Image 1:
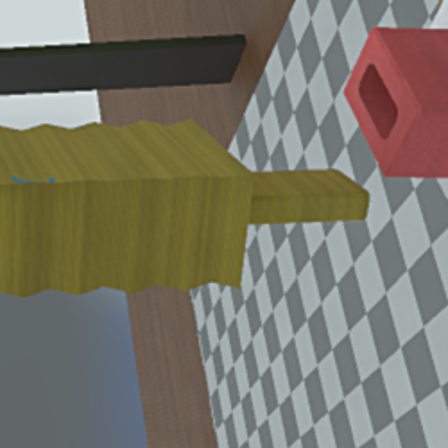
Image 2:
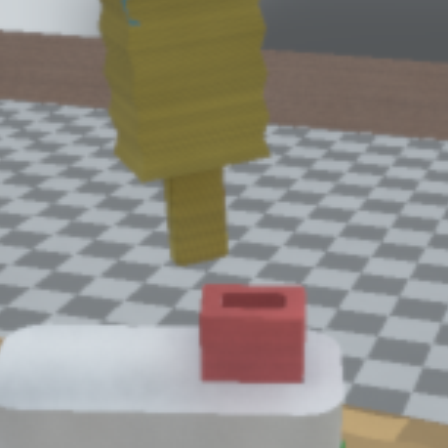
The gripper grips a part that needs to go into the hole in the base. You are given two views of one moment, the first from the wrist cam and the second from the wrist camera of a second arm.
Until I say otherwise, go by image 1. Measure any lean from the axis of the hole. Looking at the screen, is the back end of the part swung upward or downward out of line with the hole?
downward
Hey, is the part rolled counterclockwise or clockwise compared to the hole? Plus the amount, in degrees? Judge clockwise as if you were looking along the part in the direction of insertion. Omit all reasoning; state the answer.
counterclockwise, 24°
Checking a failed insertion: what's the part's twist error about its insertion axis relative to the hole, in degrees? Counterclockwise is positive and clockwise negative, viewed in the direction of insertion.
24°
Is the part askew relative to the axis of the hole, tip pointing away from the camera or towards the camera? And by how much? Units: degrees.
away, 2°
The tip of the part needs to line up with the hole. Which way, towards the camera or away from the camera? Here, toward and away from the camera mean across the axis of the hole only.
away
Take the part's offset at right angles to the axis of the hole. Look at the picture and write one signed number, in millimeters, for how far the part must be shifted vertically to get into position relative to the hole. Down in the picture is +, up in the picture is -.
-13 mm
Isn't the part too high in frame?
No
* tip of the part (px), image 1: (350, 193)
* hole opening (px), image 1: (377, 100)
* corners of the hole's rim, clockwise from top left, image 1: (370, 58), (400, 113), (384, 144), (356, 89)
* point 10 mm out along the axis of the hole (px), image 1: (304, 99)
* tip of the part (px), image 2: (199, 257)
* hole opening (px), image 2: (253, 300)
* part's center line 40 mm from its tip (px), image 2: (180, 23)
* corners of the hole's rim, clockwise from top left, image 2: (220, 292), (286, 293), (286, 309), (219, 307)
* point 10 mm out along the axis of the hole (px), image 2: (254, 247)
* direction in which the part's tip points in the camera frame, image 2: [0.05, 0.83, 0.56]
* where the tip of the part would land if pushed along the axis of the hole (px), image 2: (200, 277)
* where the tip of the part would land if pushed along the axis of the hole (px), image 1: (378, 194)
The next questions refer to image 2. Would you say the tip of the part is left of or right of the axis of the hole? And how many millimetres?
left, 9 mm
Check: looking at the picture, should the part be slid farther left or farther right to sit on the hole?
Farther right
